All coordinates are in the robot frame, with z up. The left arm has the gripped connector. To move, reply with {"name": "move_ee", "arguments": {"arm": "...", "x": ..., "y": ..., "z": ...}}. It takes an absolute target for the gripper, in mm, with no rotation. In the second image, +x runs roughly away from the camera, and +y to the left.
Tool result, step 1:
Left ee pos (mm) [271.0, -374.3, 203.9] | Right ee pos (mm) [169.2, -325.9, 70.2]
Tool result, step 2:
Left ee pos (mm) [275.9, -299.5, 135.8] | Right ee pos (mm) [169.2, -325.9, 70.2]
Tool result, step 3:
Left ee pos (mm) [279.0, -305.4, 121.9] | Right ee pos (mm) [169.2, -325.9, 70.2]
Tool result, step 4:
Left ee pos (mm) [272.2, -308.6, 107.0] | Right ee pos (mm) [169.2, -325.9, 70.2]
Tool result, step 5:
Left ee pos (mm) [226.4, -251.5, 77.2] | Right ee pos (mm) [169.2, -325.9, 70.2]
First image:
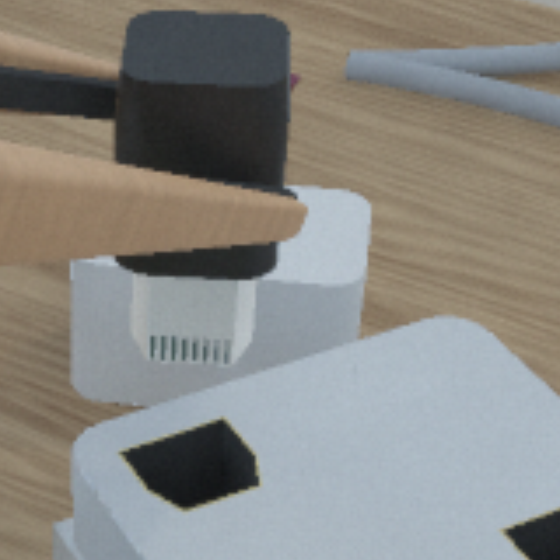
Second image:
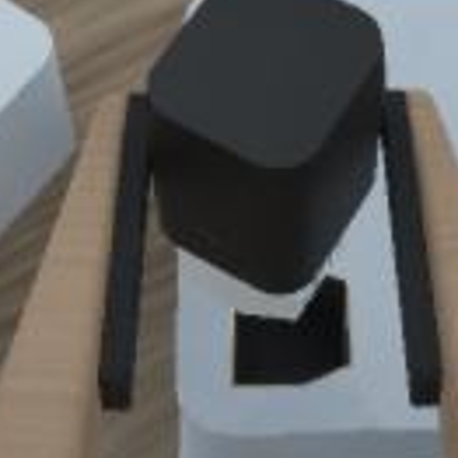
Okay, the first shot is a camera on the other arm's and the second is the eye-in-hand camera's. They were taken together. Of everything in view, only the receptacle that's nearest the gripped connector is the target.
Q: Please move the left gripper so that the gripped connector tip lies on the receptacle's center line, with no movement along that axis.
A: {"name": "move_ee", "arguments": {"arm": "left", "x": 226.5, "y": -254.0, "z": 77.2}}
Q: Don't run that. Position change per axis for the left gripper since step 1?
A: [-44.6, 122.8, -126.7]
